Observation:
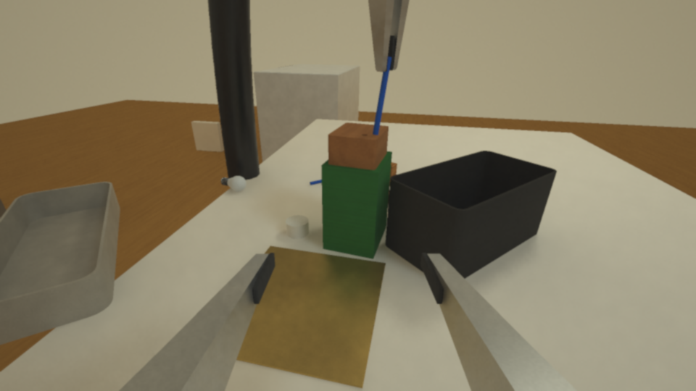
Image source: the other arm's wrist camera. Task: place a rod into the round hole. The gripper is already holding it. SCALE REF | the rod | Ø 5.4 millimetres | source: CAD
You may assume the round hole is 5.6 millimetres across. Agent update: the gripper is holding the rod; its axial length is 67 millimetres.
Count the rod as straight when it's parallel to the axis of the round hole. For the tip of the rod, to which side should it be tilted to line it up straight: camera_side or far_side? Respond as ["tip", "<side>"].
["tip", "far_side"]

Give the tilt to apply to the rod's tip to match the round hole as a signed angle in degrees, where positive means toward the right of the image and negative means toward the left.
+7°

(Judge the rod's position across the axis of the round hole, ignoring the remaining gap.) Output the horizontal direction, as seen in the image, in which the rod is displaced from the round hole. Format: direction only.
right

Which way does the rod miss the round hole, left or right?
right

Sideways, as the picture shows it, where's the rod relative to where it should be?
Too far right
